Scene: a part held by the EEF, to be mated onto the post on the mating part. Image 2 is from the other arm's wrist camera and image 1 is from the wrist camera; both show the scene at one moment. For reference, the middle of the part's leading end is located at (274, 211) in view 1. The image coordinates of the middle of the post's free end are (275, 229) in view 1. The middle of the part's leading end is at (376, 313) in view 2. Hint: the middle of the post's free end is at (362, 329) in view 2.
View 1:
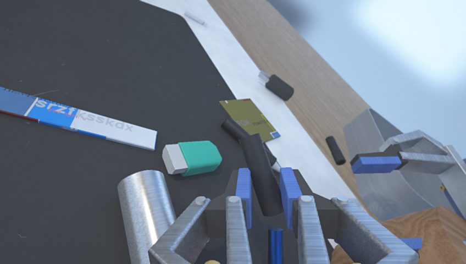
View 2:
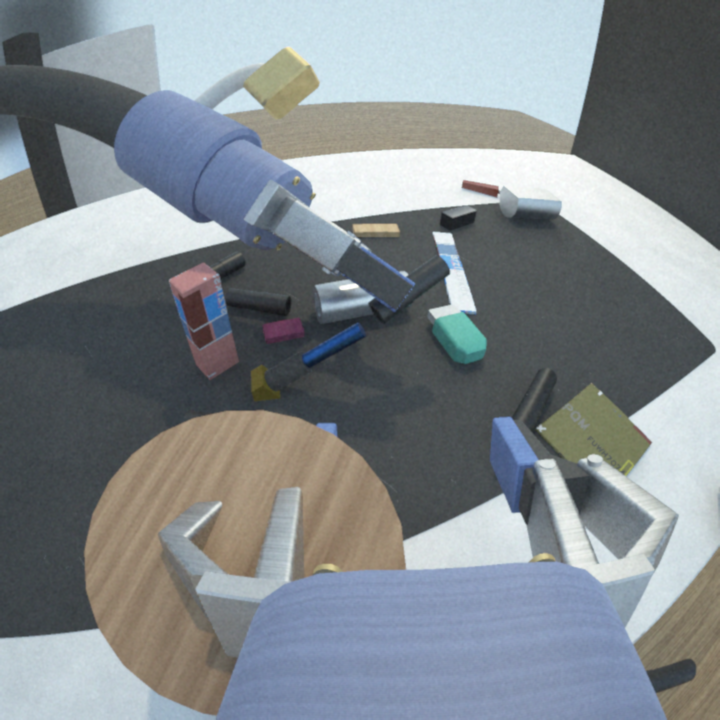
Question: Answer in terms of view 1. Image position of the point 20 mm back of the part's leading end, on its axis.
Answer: (263, 178)
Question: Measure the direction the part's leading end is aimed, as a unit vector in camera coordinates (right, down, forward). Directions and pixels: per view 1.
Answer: [0.32, 0.95, -0.07]
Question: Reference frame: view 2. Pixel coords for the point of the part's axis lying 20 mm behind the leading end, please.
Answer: (405, 291)
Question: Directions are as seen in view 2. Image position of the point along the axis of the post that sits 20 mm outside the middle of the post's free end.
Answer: (394, 311)
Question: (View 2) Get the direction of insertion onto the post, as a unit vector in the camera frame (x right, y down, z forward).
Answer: [-0.85, 0.46, 0.25]
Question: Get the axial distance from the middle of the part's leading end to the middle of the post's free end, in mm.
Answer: 10.8
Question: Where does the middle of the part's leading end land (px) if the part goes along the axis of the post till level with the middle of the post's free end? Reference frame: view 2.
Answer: (358, 323)
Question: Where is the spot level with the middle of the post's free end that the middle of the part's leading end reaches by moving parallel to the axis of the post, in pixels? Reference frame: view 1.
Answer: (274, 230)
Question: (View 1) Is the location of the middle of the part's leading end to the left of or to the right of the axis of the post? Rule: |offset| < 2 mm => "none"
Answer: none
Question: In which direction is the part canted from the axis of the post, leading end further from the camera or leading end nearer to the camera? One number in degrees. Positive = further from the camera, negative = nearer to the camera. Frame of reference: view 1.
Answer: 9
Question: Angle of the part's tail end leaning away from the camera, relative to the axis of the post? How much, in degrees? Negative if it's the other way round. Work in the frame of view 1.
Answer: -9
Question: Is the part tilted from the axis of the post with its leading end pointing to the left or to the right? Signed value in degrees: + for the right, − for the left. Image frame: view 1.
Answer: 19
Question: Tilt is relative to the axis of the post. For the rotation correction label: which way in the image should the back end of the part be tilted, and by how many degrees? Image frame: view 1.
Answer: Right, 19°
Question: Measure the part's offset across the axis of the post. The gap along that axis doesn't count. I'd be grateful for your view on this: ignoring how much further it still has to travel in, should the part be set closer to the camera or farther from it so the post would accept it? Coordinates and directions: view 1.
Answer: farther
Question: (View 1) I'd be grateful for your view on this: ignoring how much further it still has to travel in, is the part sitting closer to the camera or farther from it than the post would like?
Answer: closer
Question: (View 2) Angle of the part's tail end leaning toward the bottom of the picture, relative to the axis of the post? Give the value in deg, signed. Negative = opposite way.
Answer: -7
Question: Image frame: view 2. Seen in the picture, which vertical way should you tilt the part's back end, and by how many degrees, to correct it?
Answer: Down, 7°
